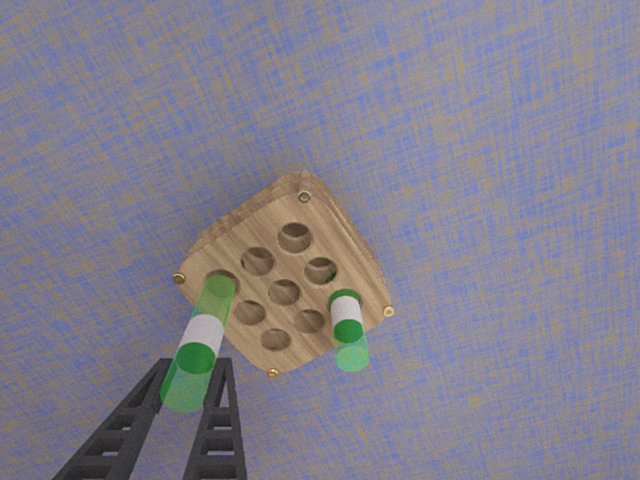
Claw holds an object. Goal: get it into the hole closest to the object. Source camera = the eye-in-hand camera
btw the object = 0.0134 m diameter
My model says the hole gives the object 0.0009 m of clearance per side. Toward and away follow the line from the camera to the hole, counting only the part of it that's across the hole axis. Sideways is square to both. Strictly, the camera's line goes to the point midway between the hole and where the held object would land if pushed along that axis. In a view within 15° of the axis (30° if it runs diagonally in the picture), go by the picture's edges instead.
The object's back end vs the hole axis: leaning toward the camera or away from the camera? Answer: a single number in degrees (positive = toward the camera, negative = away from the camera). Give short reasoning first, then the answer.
Tip at (220, 286)
50 mm back along its center line: (195, 358)
If it were straight, that would be at (190, 368)
The difference has a component of 10.1 px toward the camera
At about 2.2 px/mm, that's 10.1 / 2.2 = 4.6 mm
Its back end leans asin(4.6 / 50) = 5° that way, so its tip points away from the camera
Final answer: 5
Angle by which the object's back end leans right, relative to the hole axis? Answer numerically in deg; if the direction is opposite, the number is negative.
1
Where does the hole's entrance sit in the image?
(221, 285)
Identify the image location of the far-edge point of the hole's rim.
(217, 298)
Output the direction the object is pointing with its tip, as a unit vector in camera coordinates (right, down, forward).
[-0.06, -0.36, 0.93]
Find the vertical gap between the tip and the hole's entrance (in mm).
2.9 mm
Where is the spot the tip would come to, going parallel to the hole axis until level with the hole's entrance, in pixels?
(221, 283)
